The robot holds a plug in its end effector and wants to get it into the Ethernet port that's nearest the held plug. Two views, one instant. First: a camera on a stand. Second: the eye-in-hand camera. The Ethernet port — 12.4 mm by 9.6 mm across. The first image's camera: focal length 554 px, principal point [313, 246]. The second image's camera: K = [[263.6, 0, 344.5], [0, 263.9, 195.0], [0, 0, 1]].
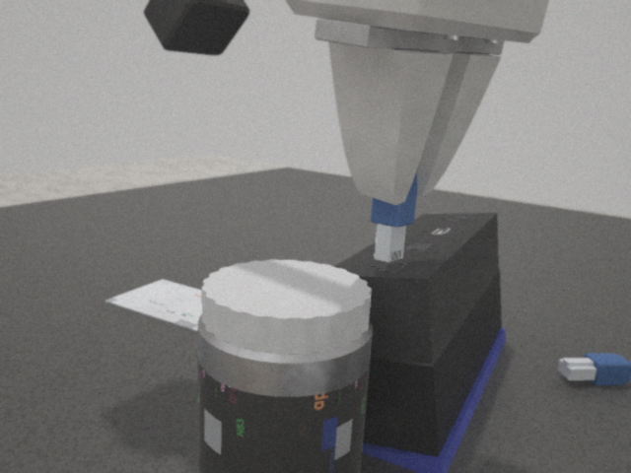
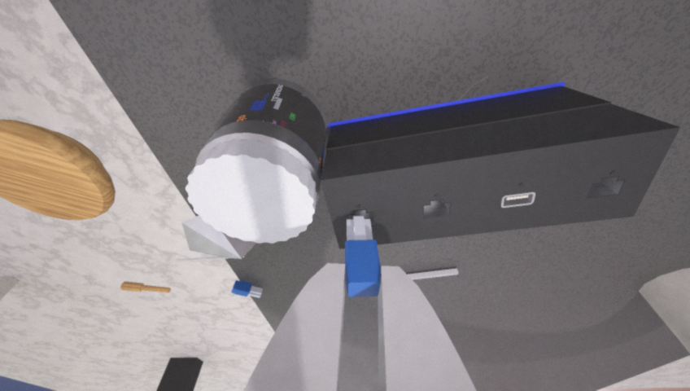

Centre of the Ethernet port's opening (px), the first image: [393, 267]
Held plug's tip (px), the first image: [388, 258]
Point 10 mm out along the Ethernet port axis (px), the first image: [391, 243]
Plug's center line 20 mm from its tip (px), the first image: [393, 210]
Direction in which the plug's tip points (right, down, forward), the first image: [-0.06, 0.97, 0.24]
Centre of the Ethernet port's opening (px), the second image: [361, 219]
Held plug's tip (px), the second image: [358, 223]
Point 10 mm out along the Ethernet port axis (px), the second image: [361, 232]
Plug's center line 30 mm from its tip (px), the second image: [362, 277]
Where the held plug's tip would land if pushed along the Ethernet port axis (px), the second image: [358, 218]
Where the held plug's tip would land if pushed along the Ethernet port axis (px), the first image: [389, 268]

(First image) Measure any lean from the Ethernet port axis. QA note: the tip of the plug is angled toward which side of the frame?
Left

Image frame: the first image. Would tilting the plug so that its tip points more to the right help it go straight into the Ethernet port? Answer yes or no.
yes

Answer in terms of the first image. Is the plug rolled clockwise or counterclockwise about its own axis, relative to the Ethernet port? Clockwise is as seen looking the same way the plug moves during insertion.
Clockwise

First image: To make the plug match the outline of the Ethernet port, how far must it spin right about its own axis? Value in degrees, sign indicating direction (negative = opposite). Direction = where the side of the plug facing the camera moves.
10.8

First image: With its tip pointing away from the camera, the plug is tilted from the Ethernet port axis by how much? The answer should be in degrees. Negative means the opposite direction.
1.4

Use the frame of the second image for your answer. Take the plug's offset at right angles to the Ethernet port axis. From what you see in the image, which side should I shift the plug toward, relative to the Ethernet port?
The right
